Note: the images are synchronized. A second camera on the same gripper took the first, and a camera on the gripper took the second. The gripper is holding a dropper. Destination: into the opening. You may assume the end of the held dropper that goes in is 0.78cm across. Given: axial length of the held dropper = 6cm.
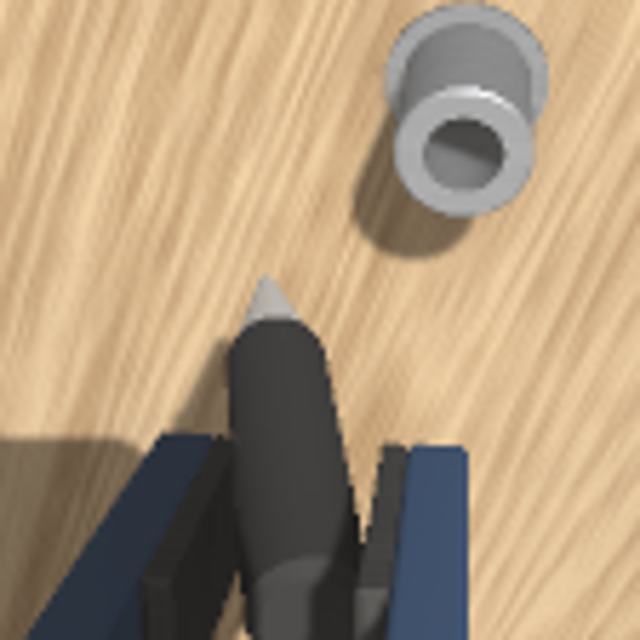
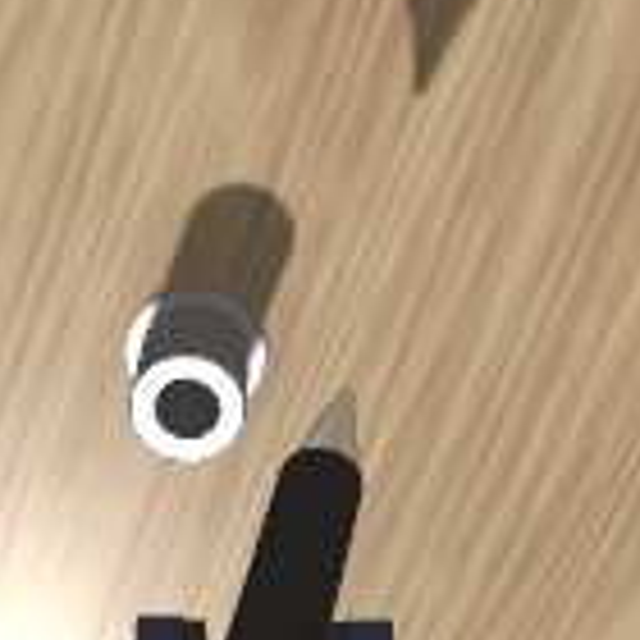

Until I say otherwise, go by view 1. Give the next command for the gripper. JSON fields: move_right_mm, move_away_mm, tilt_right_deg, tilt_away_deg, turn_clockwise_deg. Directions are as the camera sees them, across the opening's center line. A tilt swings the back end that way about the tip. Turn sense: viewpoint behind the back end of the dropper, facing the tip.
{"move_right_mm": 17.5, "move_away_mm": -10.4, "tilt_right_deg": -9, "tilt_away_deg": 9, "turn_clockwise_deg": 0}
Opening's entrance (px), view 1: [463, 155]
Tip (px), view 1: [266, 282]
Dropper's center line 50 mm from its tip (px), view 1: [300, 542]
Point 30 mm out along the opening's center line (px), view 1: [457, 302]
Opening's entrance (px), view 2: [187, 409]
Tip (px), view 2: [346, 391]
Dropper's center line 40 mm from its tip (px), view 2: [287, 603]
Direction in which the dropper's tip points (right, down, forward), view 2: [0.17, -0.22, 0.96]
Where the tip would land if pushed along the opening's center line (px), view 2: [342, 349]
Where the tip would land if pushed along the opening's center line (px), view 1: [281, 219]
